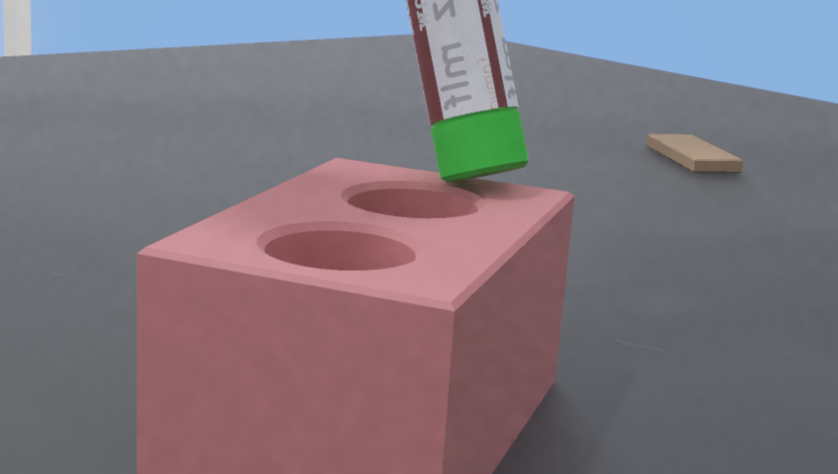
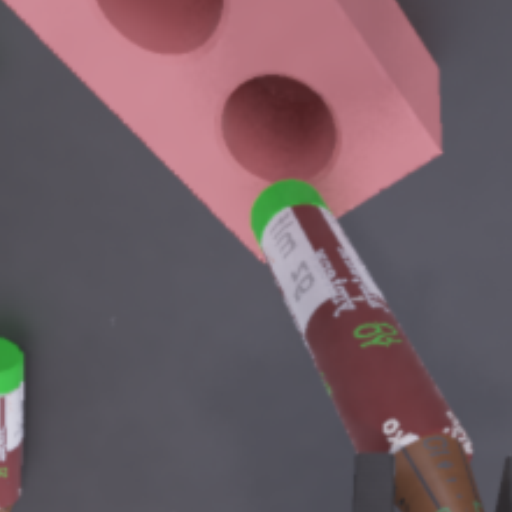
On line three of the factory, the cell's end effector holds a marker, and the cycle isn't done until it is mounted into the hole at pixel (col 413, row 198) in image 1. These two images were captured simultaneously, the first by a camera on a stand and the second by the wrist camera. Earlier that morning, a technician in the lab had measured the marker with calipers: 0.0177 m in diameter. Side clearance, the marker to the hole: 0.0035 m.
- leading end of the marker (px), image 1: [485, 174]
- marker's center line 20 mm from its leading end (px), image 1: [466, 74]
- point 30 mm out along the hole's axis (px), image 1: [423, 39]
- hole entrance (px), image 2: [278, 135]
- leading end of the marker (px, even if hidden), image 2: [286, 214]
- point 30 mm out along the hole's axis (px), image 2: [261, 217]
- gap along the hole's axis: 3 mm
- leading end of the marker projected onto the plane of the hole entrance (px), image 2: [288, 206]
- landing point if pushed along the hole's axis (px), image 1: [484, 189]
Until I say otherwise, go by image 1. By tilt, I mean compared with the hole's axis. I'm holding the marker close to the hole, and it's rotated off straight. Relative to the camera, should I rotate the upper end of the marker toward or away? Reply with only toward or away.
toward
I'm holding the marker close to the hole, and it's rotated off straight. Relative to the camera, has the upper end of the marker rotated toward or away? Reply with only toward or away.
away
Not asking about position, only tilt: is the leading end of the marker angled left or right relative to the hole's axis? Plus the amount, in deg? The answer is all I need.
15° right
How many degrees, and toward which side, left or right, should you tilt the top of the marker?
15 degrees, right
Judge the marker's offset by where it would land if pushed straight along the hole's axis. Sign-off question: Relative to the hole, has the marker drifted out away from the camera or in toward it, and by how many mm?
Out away from the camera, 11 mm
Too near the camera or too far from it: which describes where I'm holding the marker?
Too far from it.
